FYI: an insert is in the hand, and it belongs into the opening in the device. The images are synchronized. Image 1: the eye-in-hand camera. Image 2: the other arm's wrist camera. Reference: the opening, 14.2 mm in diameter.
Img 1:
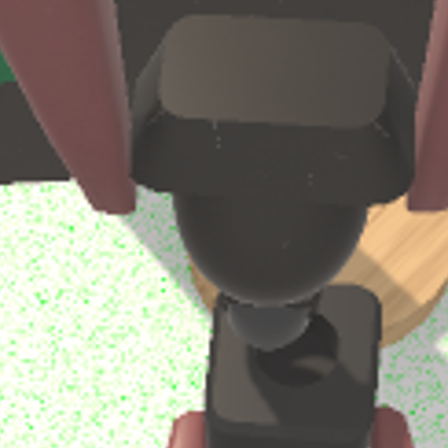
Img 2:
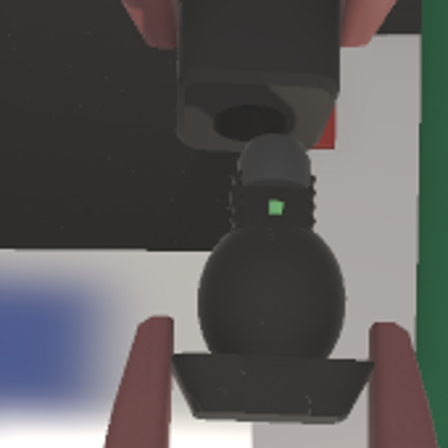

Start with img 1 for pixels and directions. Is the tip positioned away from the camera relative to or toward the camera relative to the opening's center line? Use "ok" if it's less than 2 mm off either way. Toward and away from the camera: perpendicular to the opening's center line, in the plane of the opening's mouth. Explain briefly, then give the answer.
Img 1: tip at x=268, y=320, opening at x=296, y=347
Img 2: tip at x=274, y=146, opening at x=250, y=124
Let g be the gap along the axis, d the offset away from img 1's camera, and s the offset to the right in img 1
s ≈ -4.8 mm
In img 1 it looks 3.8 mm out along the axis: 0.51 g + 0.86 d + 0.02 s = 3.8
In img 2 it looks 3.9 mm out along the axis: 0.89 g + 0.46 d - 0.02 s = 3.9
Solving: g = 2.8 mm, d = 2.9 mm
Answer: Away
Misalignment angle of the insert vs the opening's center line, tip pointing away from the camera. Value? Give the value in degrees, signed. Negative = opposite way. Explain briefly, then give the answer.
If it were straight, the insert would be seen about 32° from end-on
It's seen about 32° from end-on
Its rear end leans 32 - 32 = 0°
Answer: 0
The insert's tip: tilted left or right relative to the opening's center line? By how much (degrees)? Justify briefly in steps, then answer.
Tip at x=268, y=320
50 mm back along its center line: x=273, y=78
If it were straight, that would be at x=273, y=78
The difference has a component of 0.0 px right
At about 8.58 px/mm, that's 0.0 / 8.58 = 0.0 mm
Its rear end leans asin(0.0 / 50) = 0° that way
Answer: 0°
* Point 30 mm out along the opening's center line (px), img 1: x=304, y=228
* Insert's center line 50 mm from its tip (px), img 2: x=268, y=411
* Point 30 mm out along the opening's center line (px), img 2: x=245, y=281
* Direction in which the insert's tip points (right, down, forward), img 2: [0.03, -0.99, 0.17]
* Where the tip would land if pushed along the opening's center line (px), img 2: x=274, y=132
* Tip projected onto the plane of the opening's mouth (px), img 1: x=268, y=330
